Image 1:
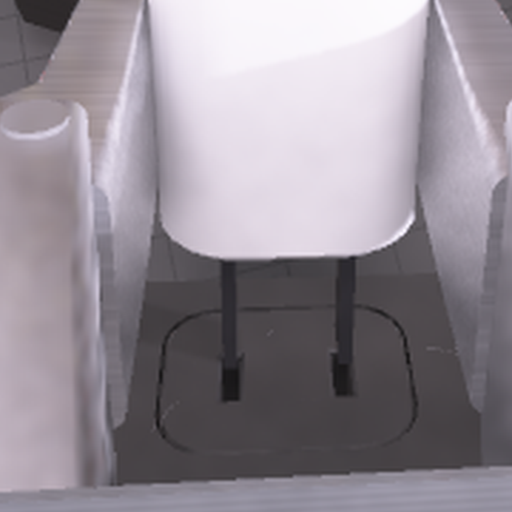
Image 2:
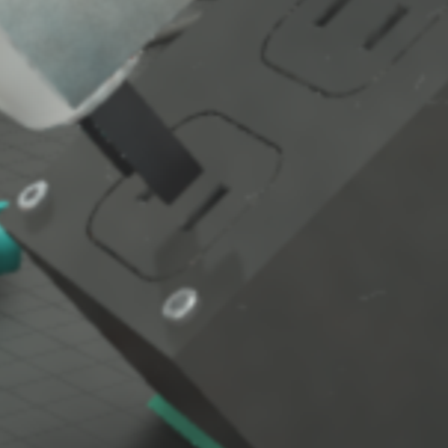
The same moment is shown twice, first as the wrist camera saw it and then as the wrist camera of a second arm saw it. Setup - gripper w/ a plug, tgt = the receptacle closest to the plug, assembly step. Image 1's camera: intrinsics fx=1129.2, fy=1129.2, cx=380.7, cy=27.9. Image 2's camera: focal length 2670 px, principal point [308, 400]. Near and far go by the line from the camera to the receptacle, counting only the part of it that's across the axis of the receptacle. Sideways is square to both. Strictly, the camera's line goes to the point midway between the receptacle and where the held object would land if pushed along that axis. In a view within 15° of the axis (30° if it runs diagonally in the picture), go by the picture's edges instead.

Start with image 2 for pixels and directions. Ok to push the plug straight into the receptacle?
Yes. It's lined up and straight, so guide it straight in.
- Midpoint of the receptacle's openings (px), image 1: [286, 373]
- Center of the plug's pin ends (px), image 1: [287, 349]
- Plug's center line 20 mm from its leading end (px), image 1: [288, 203]
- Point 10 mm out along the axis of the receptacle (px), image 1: [287, 305]
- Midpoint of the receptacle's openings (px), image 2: [181, 193]
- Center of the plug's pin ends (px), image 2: [164, 174]
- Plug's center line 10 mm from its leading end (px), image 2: [116, 119]
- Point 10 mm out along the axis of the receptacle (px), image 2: [134, 139]
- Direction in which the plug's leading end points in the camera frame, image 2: [0.56, 0.62, 0.55]
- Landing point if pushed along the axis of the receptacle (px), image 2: [181, 194]
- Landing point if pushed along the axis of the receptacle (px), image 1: [287, 373]
